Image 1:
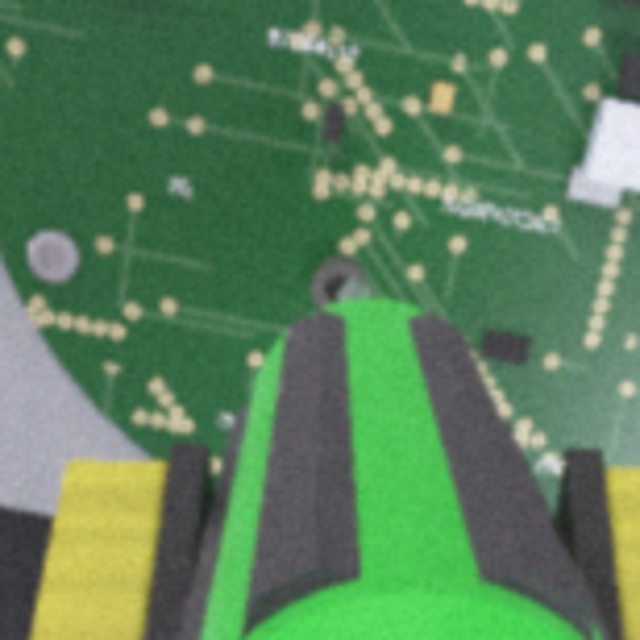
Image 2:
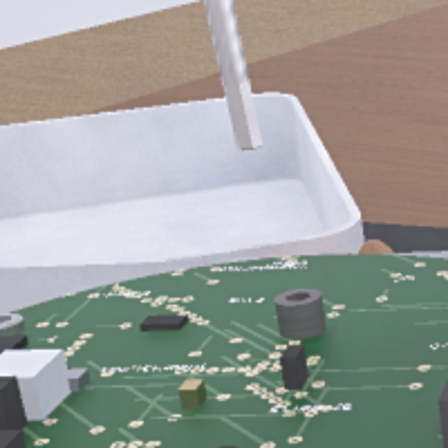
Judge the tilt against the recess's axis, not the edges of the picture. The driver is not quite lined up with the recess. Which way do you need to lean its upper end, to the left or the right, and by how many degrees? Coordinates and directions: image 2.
To the right, 3°
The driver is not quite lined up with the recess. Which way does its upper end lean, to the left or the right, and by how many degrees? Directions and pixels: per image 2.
To the left, 3°
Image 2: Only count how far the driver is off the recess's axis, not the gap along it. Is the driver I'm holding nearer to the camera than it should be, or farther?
It's nearer than it should be.
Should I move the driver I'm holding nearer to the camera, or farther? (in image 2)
I should move it farther.
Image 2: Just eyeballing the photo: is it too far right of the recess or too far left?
It's too far left.
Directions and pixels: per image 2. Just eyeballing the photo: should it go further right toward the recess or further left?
It should go further right.
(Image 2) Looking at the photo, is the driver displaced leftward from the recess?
Yes
